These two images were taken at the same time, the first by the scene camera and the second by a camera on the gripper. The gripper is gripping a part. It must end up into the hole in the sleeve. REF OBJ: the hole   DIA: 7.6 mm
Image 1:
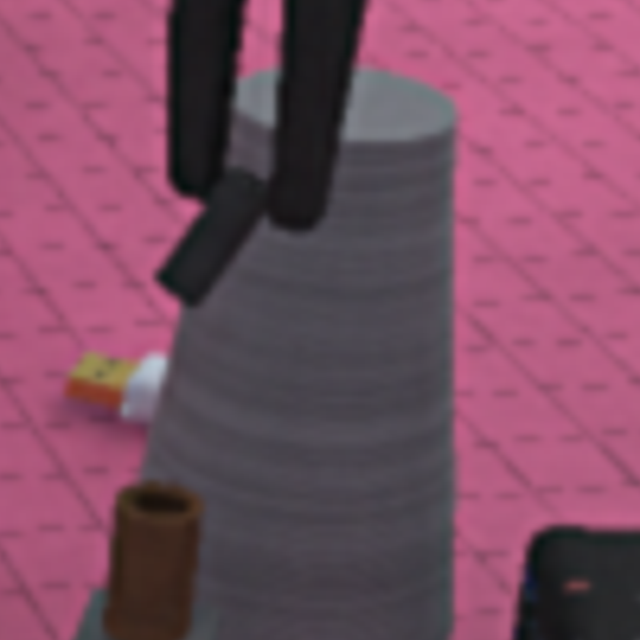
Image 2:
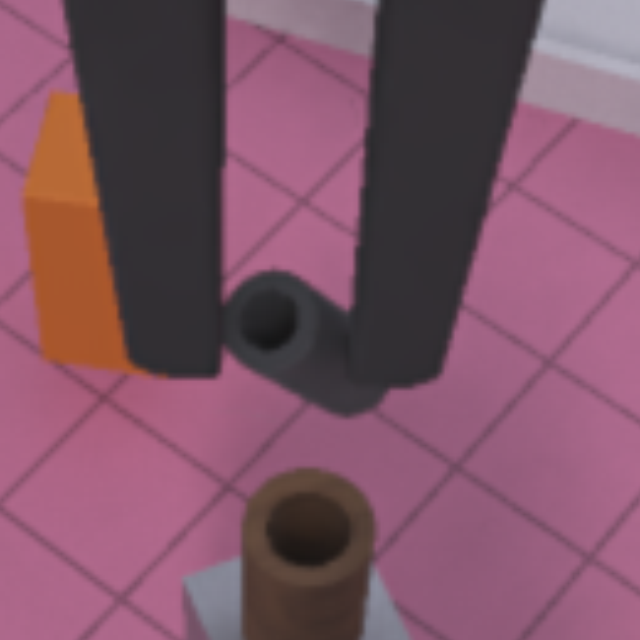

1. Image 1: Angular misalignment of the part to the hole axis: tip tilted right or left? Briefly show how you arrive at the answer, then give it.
Tip at (176, 291)
10 mm back along its center line: (220, 230)
If it were straight, that would be at (183, 220)
The difference has a component of 37.7 px right
At about 7.84 px/mm, that's 37.7 / 7.84 = 4.8 mm
Its back end leans asin(4.8 / 10) = 29° that way, so its tip points left
Final answer: left
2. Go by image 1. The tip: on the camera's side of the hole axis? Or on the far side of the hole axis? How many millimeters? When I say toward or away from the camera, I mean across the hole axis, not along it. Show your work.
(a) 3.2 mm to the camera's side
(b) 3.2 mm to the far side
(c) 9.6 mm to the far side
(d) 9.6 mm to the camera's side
Image 1: tip at (176, 291), hole at (159, 501)
Image 2: tip at (349, 370), hole at (309, 525)
Let g be the gap along the axis, d the offset away from image 1's camera, and s the offset to the right in image 1
s ≈ -0.6 mm
In image 1 it looks 27.4 mm out along the axis: 0.89 g + 0.45 d = 27.4
In image 2 it looks 12.0 mm out along the axis: 0.48 g - 0.73 d - 0.48 s = 12.0
Solving: g = 29.2 mm, d = 3.2 mm
Final answer: b
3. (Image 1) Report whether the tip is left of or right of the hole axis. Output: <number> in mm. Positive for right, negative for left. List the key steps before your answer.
Tip at (176, 291), hole at (159, 501)
Gap along the axis ≈ 29.1 mm
Pushed straight in, it lands at (156, 490)
Its miss has a component of 4.2 px left
Scale that way ≈ 7.55 px/mm
Offset = 4.2 / 7.55 = 0.6 mm
Final answer: -0.6
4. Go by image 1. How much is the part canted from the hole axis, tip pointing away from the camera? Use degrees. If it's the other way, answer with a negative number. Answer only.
-8
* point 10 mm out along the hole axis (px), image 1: (166, 434)
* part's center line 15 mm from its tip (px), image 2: (282, 328)
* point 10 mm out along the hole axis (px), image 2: (313, 468)
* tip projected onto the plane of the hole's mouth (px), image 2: (332, 550)
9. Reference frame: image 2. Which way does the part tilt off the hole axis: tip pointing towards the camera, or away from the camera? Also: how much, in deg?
away, 23 deg
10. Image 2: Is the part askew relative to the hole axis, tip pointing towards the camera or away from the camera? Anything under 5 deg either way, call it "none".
away
